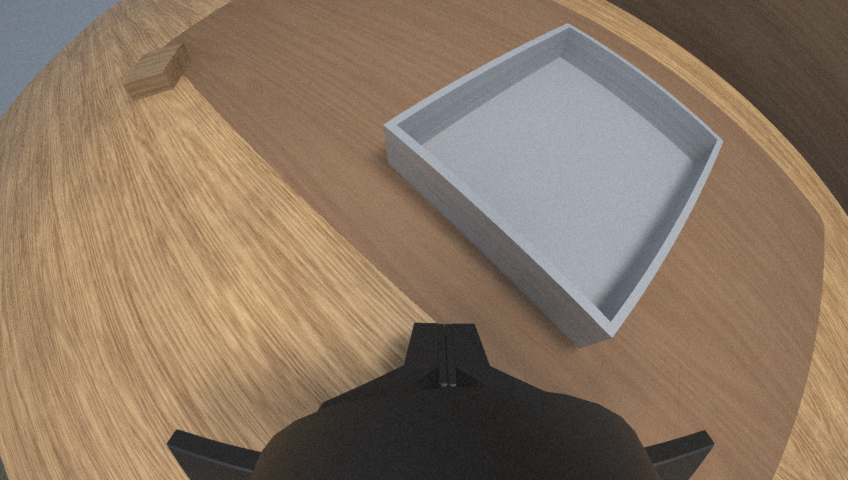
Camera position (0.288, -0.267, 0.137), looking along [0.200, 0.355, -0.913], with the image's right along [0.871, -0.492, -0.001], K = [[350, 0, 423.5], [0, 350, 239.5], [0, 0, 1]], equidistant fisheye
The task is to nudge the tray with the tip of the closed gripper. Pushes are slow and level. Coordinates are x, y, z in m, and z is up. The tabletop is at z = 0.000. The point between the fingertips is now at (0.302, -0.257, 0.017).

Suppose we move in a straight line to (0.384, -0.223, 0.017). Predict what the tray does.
It slides along with almost no turn.

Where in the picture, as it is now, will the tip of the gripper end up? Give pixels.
(563, 174)
